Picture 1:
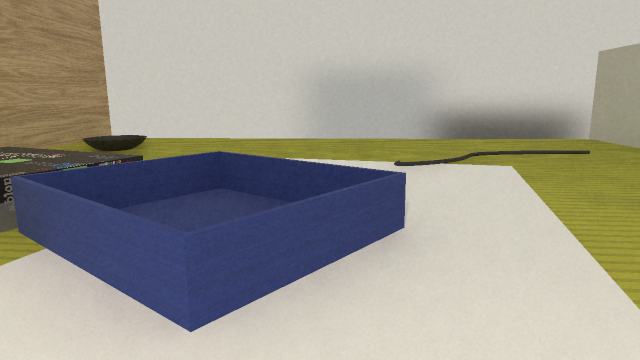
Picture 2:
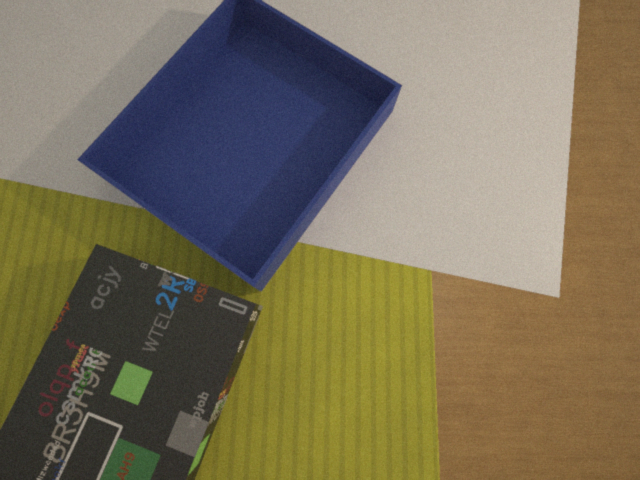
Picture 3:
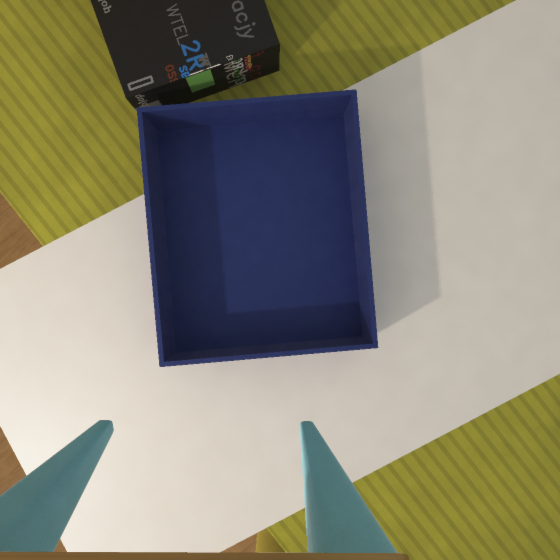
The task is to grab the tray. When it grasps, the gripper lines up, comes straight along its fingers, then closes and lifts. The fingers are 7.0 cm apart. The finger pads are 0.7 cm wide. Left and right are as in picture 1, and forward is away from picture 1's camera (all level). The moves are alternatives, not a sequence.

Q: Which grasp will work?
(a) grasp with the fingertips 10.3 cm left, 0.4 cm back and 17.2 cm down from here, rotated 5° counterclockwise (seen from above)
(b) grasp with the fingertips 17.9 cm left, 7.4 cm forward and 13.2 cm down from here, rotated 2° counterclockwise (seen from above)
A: (a)

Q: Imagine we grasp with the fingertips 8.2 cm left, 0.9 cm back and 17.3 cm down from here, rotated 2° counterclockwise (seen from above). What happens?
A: It's held firmly, and lifts cleanly.

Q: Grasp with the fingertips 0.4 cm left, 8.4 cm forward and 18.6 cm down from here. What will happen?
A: A finger hits the tray on the way in.
